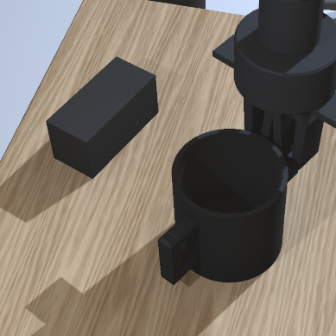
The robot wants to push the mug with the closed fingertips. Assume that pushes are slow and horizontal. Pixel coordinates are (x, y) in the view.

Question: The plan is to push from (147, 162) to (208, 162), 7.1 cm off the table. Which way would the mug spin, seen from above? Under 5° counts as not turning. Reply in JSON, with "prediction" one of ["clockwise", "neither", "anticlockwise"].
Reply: {"prediction": "clockwise"}
